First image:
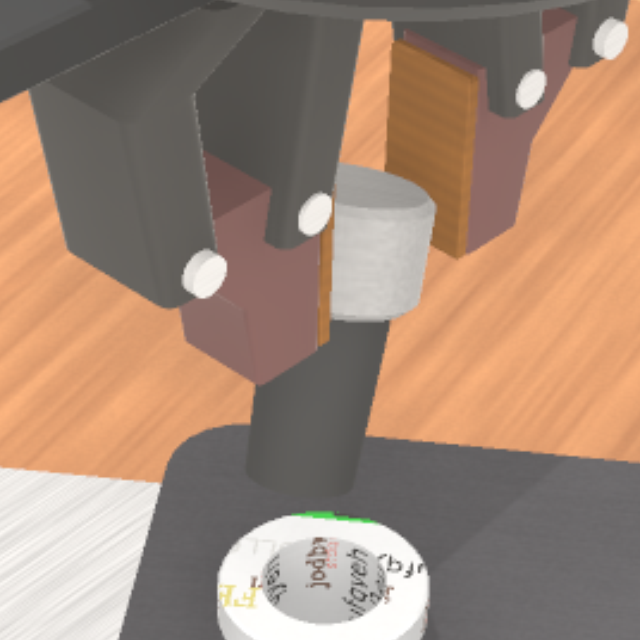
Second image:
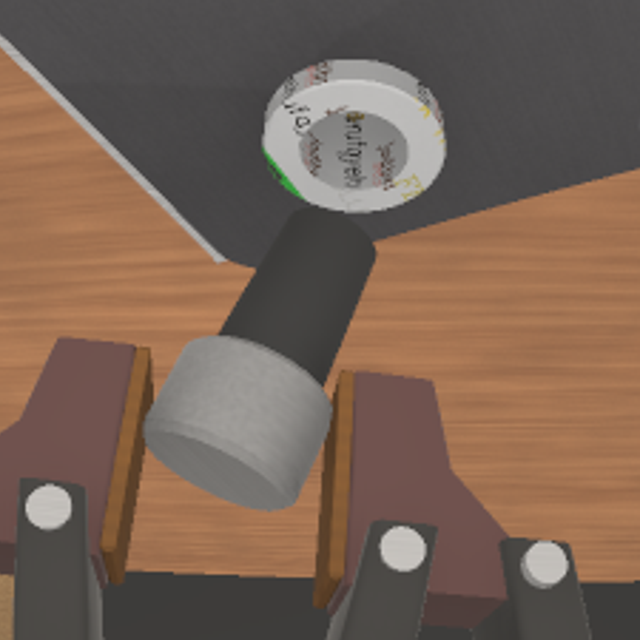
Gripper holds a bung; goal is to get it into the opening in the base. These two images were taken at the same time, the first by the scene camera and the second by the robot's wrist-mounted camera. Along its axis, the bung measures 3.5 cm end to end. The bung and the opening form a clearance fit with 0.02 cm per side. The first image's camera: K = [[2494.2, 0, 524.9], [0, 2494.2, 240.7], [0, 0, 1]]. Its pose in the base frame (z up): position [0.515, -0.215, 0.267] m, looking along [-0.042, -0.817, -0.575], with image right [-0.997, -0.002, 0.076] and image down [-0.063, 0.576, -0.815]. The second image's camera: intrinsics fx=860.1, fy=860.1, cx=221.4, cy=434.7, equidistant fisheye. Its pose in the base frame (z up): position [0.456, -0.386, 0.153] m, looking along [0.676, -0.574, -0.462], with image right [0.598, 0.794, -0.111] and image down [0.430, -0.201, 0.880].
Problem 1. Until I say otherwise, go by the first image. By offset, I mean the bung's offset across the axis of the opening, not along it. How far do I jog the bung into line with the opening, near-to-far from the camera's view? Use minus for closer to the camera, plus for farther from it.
-5 mm

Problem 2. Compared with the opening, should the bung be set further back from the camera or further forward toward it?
Further forward

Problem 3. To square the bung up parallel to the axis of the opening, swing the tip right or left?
right

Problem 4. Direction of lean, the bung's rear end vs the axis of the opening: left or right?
right

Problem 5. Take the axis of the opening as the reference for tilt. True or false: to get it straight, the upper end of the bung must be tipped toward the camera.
True

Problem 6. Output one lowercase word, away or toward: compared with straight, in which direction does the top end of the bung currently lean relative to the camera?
away

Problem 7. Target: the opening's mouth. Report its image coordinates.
(324, 579)

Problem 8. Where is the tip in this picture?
(299, 475)

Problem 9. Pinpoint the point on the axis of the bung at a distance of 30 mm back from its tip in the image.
(342, 227)

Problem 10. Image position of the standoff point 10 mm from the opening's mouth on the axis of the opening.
(326, 514)

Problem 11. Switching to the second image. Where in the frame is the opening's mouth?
(354, 152)

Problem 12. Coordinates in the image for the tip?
(331, 240)

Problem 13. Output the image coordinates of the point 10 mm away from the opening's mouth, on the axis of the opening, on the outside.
(352, 206)

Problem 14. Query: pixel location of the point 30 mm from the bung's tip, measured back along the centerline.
(232, 435)

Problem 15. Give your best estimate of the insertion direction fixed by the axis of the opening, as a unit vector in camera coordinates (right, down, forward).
[0.11, -0.88, 0.46]

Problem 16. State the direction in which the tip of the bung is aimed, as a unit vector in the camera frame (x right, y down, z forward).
[0.43, -0.84, 0.32]

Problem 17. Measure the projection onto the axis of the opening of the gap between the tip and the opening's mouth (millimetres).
11 mm

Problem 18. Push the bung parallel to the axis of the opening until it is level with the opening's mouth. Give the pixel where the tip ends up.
(333, 181)

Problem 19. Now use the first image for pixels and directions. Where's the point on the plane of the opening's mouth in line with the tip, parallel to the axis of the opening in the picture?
(297, 547)

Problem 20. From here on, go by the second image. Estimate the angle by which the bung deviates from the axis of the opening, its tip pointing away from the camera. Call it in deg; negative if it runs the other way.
-4.8

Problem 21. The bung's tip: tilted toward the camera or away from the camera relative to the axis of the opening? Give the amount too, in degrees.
toward, 4.8°

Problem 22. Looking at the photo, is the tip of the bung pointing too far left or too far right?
It's pointing too far right.

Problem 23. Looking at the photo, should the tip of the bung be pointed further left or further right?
It should be pointed further left.
